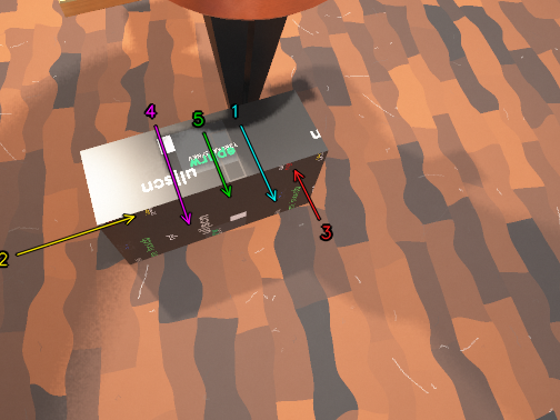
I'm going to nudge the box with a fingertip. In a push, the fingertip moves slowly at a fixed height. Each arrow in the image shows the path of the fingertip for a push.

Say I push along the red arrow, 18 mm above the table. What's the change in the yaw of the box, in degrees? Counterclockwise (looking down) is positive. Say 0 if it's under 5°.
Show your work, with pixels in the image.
The push goes from (319, 219) to (295, 170).
In the image, it goes mostly up.
The center of mass is at (209, 180). Projected to the push's height, it's at (210, 189).
The push's line passes right of the center of mass.
Pushing up, right of the center of mass, turns it counterclockwise.
Answer: 16
